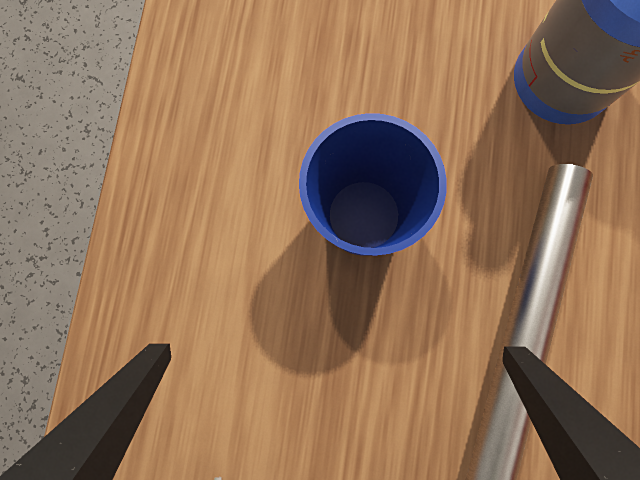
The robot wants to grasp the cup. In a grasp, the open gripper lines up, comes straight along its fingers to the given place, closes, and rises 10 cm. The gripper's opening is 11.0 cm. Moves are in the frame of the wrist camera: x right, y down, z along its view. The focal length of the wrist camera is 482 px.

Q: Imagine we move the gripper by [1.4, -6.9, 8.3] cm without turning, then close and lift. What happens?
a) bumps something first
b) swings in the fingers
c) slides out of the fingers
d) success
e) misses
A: d

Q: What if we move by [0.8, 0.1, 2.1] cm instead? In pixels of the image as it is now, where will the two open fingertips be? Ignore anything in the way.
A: [209, 338] and [504, 341]

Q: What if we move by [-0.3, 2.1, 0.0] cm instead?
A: [160, 412] and [493, 416]

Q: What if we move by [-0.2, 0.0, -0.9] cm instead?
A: [157, 356] and [509, 359]

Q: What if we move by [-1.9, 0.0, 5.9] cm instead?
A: [168, 321] and [410, 322]

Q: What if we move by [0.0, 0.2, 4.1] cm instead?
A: [200, 333] and [465, 335]

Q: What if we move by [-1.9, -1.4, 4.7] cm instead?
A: [160, 293] and [417, 294]

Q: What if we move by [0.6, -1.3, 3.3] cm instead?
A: [211, 300] and [487, 301]
